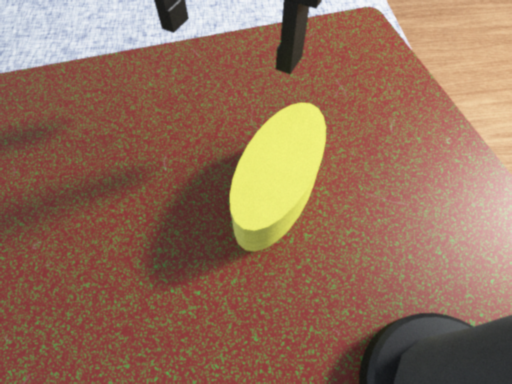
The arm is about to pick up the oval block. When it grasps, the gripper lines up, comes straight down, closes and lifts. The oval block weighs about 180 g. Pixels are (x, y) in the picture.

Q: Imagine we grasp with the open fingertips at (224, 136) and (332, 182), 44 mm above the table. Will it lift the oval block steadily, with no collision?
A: No.
